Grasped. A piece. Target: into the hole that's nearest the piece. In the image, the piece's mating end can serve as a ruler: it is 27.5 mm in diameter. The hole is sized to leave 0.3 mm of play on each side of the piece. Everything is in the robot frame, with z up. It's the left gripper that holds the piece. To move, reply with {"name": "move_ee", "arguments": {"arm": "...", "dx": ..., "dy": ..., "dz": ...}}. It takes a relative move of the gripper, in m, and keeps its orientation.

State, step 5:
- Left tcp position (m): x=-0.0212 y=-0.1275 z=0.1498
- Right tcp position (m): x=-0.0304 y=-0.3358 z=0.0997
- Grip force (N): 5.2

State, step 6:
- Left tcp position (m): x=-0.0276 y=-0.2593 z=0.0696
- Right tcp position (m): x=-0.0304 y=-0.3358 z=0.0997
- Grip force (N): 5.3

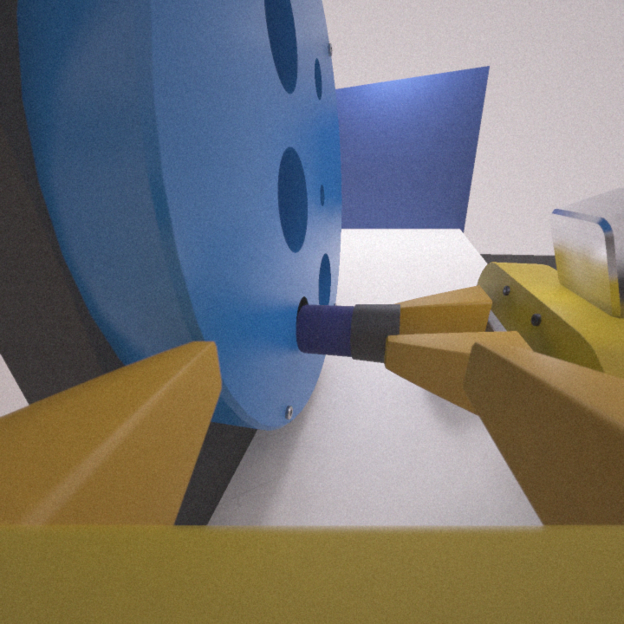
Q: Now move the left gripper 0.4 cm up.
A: {"name": "move_ee", "arguments": {"arm": "left", "dx": 0.0000, "dy": 0.0000, "dz": 0.0040}}
